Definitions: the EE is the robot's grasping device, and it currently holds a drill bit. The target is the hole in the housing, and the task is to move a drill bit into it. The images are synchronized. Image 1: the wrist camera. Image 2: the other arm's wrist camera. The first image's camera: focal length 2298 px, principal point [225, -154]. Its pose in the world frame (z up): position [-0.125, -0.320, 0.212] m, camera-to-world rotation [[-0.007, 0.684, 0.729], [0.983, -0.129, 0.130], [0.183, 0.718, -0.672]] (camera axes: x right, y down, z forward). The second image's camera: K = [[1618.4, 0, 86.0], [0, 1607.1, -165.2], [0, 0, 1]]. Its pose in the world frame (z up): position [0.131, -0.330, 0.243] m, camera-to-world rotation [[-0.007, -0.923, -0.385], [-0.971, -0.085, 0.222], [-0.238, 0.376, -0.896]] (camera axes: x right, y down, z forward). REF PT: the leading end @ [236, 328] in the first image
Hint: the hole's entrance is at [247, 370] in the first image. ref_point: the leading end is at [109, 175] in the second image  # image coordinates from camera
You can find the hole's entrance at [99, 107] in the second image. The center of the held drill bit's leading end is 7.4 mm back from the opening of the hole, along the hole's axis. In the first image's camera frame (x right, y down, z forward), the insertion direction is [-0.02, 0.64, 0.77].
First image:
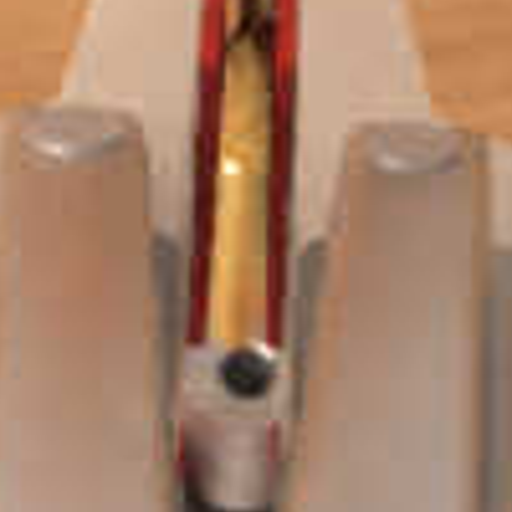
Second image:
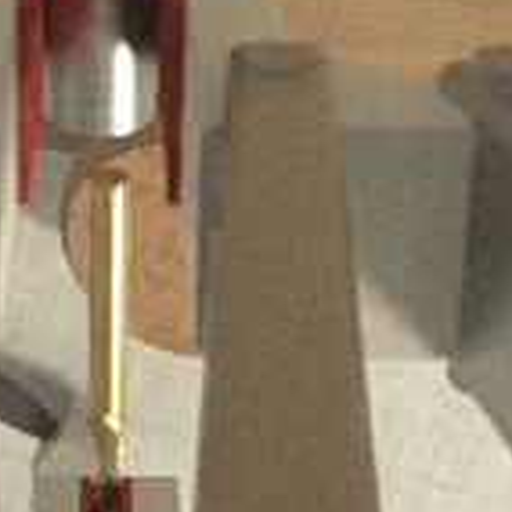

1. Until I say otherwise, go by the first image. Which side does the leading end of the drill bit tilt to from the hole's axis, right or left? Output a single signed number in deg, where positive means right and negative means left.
0
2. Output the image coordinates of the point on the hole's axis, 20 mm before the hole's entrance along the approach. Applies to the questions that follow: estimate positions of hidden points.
[254, 251]
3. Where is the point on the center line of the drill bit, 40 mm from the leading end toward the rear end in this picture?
[249, 49]
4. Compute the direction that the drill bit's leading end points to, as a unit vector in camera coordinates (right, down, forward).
[-0.02, 0.64, 0.77]
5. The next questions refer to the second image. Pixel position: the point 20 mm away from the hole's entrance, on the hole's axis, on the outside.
[97, 284]
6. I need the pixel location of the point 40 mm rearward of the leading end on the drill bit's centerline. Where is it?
[105, 504]
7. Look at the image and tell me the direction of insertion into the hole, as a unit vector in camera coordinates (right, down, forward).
[0.01, -0.94, -0.33]
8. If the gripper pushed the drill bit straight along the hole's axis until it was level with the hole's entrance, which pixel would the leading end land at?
[110, 108]
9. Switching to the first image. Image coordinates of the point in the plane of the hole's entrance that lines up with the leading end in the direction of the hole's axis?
[234, 370]
